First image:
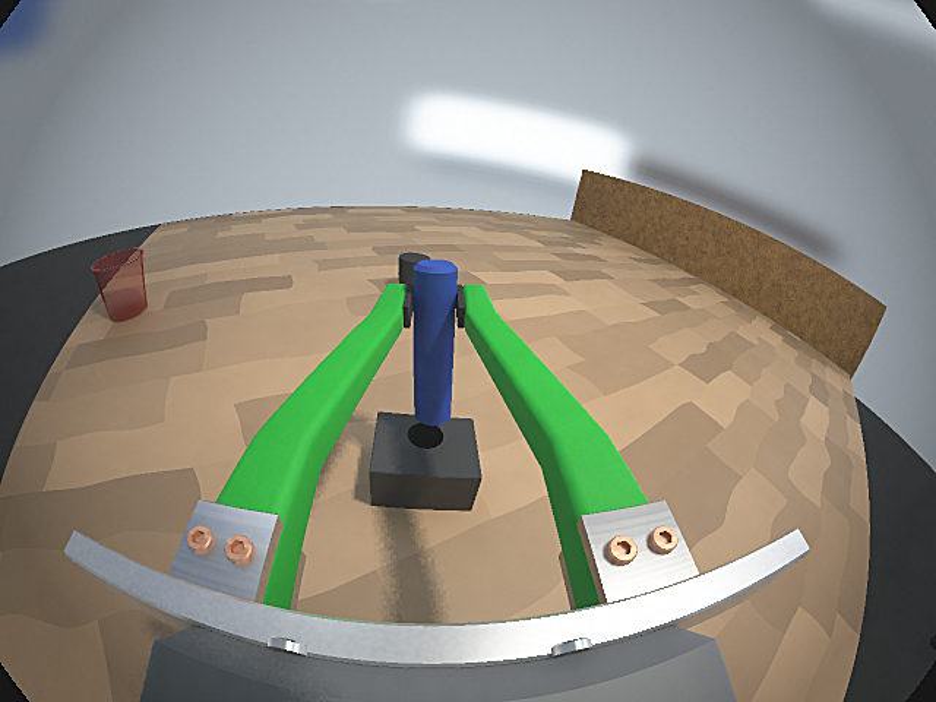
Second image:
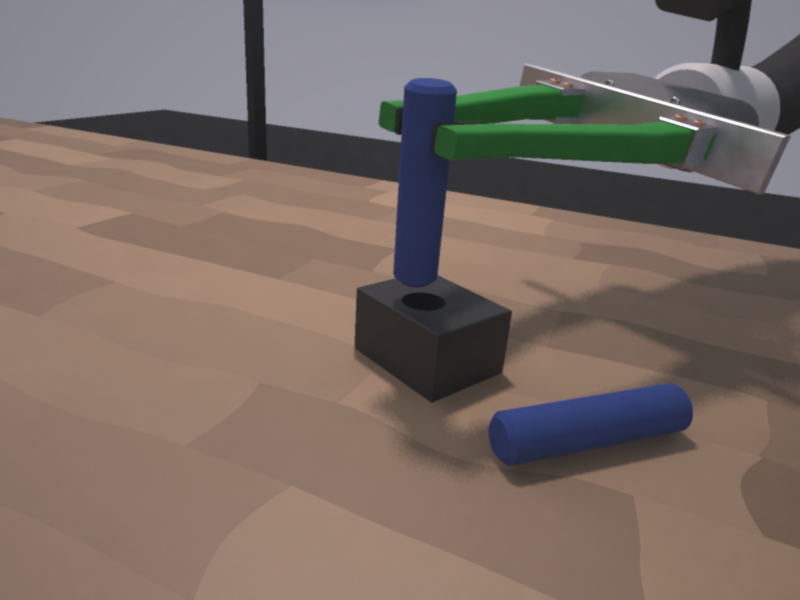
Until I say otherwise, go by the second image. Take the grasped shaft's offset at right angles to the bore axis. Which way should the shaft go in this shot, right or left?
It should go right.
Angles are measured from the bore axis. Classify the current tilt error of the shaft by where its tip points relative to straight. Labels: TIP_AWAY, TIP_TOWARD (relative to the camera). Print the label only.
TIP_AWAY
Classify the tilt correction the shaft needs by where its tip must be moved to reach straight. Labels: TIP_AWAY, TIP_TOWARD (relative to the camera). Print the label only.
TIP_TOWARD
